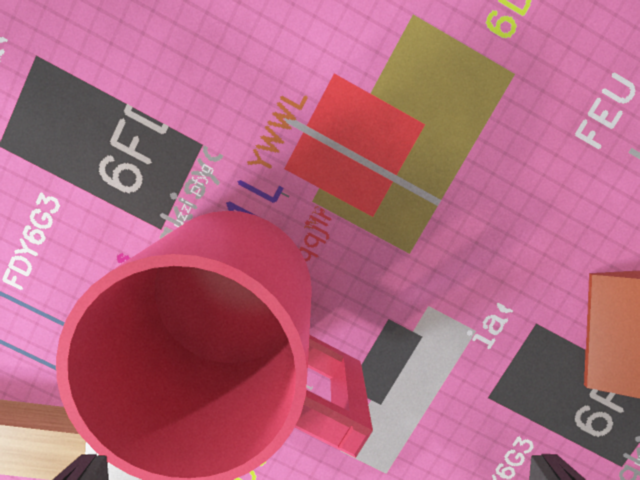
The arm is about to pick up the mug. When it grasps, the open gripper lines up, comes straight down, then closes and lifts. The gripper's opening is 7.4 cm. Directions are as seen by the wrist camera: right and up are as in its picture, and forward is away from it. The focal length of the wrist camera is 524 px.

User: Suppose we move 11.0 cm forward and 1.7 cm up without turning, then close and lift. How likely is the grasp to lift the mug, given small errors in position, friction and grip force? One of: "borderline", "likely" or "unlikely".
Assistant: likely

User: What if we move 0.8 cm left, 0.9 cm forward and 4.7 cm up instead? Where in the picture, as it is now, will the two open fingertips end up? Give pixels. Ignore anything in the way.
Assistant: (88, 209) and (468, 209)

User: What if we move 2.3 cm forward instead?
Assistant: (151, 426) and (487, 426)

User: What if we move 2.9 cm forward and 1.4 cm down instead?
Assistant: (160, 477) and (478, 477)
